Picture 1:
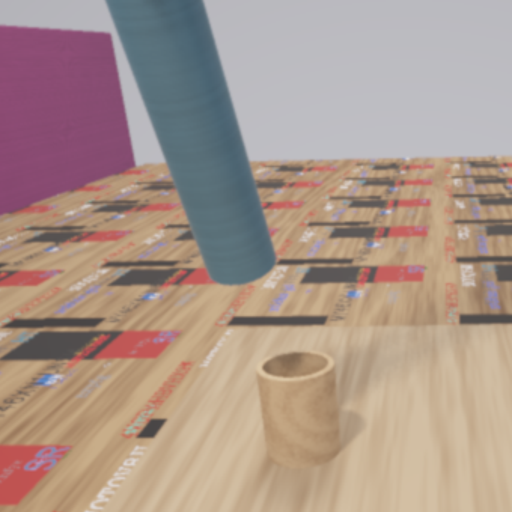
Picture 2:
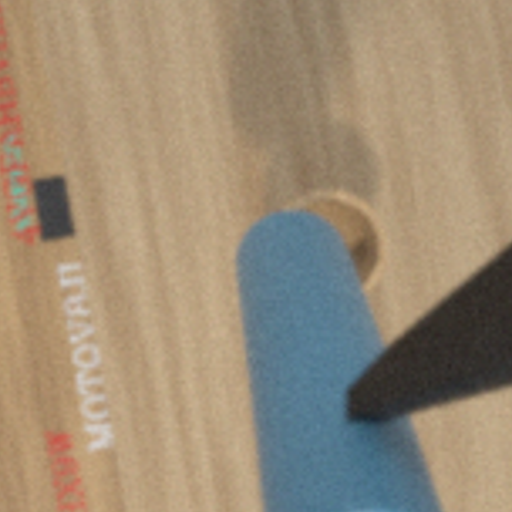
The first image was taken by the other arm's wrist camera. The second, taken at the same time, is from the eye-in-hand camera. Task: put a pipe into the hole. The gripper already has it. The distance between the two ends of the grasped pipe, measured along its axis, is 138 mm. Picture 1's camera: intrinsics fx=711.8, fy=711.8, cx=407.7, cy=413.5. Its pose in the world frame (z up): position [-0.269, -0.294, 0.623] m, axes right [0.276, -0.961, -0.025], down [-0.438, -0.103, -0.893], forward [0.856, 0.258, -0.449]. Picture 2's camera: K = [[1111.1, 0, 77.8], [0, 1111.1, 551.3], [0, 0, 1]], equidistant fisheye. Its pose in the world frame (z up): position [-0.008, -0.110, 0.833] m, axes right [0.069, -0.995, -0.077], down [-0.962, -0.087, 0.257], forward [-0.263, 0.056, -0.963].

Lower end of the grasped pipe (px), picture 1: [242, 264]
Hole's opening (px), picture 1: [295, 364]
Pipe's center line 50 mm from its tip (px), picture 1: [205, 151]
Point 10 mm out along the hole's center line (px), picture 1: [293, 343]
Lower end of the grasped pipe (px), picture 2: [292, 264]
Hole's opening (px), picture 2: [330, 248]
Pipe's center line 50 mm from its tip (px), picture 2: [312, 346]
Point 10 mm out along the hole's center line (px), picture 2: [335, 247]
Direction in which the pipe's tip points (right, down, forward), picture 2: [0.08, -0.58, 0.81]
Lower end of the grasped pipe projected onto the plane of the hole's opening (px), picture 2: [274, 263]
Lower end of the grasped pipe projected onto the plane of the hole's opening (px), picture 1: [255, 366]
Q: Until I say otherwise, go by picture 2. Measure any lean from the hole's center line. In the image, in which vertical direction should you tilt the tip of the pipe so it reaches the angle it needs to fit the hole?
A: Down
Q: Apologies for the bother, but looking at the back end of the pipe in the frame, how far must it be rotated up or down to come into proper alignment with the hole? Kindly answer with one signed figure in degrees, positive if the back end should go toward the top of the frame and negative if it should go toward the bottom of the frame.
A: +21°
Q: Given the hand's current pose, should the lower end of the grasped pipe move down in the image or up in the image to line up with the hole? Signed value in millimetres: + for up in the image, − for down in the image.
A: 5.3
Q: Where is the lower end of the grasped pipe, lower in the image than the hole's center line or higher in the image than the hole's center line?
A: Lower
